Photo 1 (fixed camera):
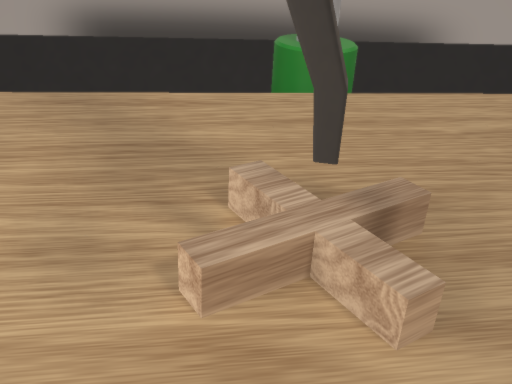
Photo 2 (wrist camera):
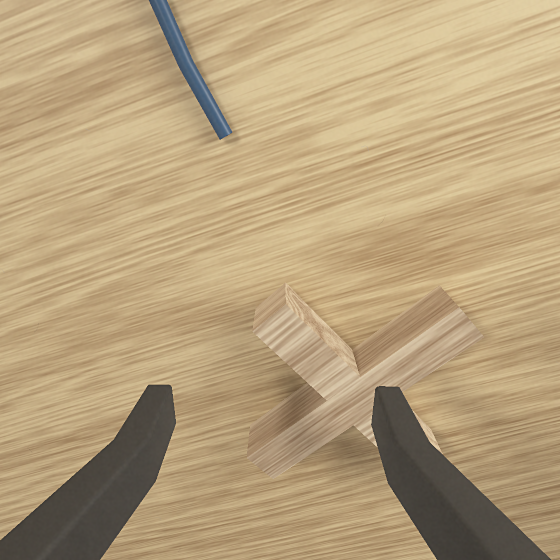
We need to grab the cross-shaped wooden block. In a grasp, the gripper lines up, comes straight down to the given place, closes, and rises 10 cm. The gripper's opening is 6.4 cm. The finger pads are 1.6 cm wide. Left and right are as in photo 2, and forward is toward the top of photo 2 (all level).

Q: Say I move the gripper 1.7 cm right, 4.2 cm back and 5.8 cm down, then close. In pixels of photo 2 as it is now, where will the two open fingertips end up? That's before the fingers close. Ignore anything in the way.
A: (246, 394) and (375, 395)

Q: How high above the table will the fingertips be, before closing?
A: 0.5 cm

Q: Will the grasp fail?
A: Yes.

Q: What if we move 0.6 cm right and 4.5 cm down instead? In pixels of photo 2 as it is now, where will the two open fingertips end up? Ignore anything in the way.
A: (215, 334) and (366, 335)

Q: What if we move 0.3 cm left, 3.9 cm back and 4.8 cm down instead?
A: (201, 402) and (337, 403)
